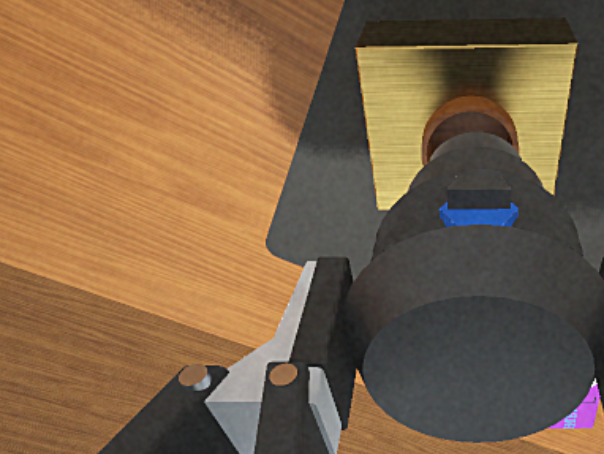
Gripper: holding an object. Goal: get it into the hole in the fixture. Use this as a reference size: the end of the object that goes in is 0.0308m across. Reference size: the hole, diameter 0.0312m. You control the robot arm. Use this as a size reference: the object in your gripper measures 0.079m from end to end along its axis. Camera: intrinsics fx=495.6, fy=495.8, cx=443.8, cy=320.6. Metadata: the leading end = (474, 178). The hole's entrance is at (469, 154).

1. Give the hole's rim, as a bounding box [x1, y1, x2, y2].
[426, 111, 513, 192]
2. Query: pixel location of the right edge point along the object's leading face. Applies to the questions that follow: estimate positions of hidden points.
(522, 176)
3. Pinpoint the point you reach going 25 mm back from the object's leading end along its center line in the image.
(475, 224)
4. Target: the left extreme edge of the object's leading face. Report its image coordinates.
(427, 180)
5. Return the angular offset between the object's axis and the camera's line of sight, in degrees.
29°
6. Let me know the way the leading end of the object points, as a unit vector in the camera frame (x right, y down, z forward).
[0.04, -0.70, 0.71]
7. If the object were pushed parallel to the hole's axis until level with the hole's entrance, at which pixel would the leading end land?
(473, 135)
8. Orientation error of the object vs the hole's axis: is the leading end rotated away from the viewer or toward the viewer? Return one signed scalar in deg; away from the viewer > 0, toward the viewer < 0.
2
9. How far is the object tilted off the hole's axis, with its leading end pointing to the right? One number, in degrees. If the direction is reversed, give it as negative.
1
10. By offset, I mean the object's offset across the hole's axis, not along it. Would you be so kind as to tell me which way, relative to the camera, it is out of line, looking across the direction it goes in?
Toward the camera
